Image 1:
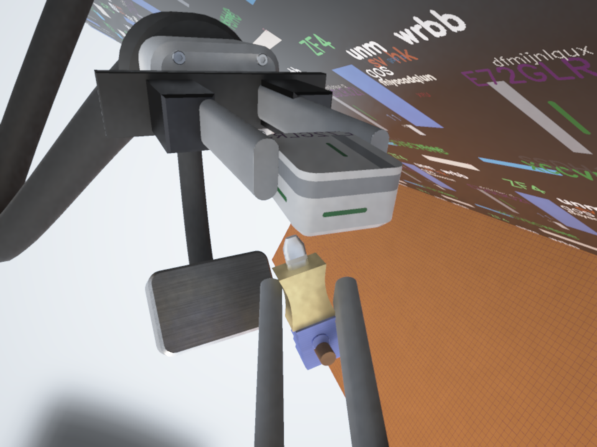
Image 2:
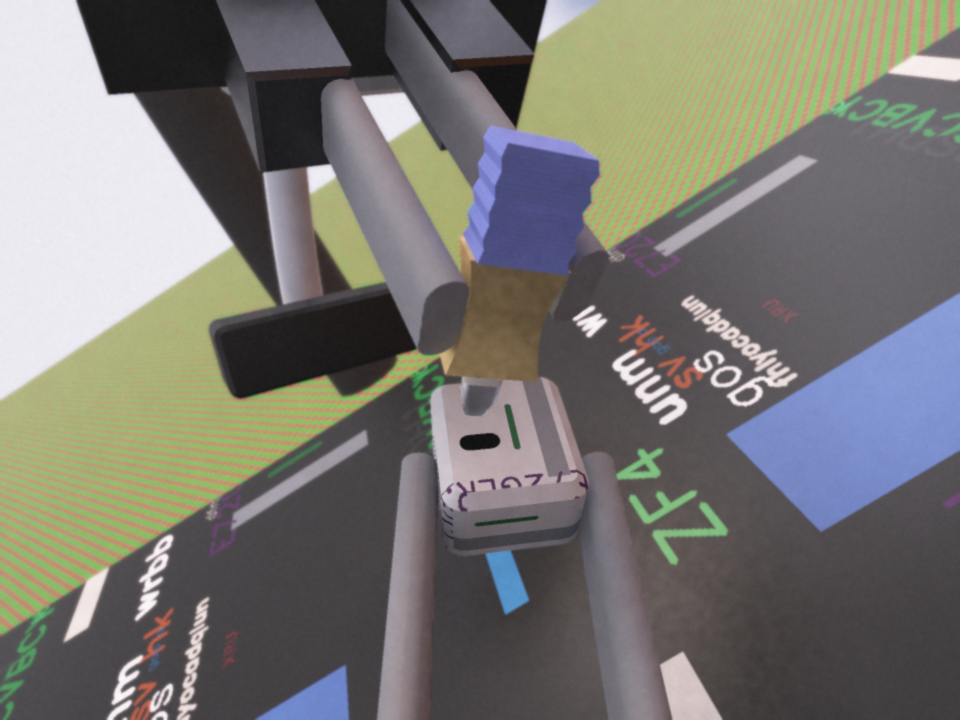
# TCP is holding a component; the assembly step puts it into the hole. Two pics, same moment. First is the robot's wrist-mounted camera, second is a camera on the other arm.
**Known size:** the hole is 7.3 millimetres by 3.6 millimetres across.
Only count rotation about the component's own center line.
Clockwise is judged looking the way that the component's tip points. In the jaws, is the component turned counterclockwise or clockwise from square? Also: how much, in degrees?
Clockwise, 15°
